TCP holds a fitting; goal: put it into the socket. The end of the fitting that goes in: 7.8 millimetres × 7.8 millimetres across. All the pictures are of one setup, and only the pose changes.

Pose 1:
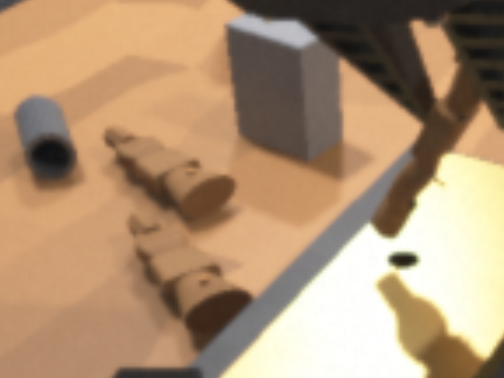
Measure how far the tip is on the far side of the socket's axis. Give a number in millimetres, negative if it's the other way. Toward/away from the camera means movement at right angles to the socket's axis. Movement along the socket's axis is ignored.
+1
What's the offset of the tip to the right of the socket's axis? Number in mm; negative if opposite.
-5
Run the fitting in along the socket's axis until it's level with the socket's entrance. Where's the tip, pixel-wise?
(384, 256)

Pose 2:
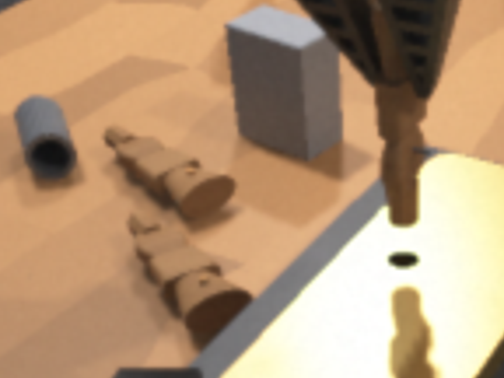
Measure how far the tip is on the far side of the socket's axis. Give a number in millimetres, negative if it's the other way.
0
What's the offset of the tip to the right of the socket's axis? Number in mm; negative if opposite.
0
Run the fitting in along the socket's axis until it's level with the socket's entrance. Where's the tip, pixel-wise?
(403, 259)

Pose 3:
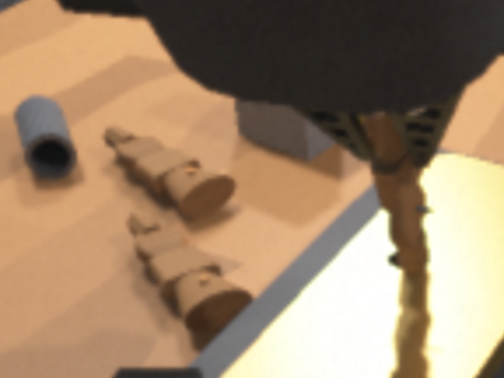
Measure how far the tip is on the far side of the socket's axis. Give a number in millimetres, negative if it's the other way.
-3
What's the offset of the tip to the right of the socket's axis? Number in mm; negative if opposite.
+3
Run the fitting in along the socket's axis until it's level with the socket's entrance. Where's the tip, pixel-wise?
(415, 267)

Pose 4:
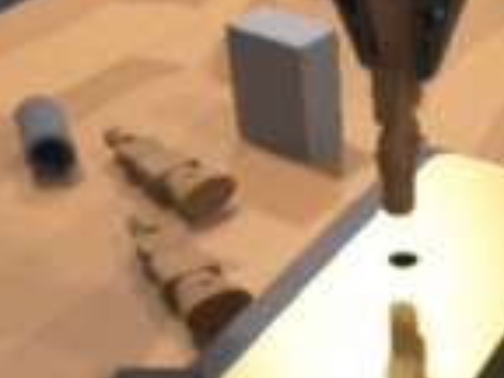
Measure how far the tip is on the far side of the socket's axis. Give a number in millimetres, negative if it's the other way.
-1
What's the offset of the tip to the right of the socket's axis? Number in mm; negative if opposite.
-1
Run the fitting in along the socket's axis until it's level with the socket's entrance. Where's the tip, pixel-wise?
(398, 262)

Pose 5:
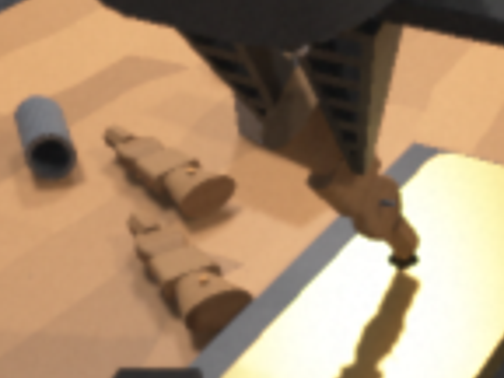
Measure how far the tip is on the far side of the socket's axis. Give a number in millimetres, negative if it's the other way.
-1
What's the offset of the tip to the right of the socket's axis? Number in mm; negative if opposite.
+1
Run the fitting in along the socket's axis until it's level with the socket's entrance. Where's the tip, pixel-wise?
(407, 261)

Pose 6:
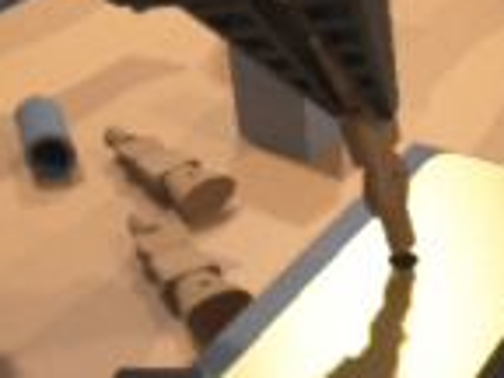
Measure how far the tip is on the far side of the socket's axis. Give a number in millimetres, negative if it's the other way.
0
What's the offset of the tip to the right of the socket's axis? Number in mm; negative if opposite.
0
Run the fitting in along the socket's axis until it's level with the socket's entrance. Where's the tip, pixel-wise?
(402, 259)

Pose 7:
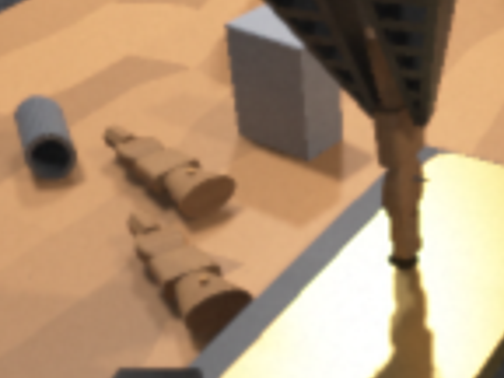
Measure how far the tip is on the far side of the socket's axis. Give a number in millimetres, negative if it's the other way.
-1
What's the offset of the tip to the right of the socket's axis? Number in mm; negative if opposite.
+1
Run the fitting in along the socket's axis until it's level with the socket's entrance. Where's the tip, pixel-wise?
(406, 262)

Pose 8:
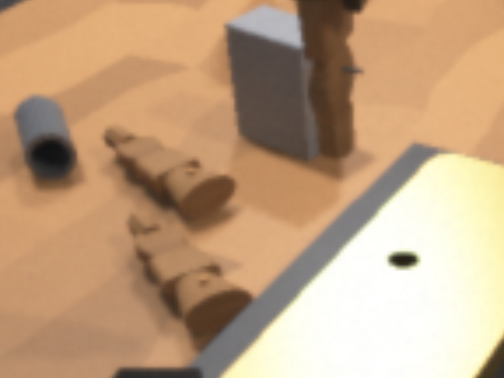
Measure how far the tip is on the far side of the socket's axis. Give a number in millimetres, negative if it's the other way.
-8
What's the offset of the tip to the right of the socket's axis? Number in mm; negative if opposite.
-15
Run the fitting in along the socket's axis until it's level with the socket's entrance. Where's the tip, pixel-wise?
(343, 279)
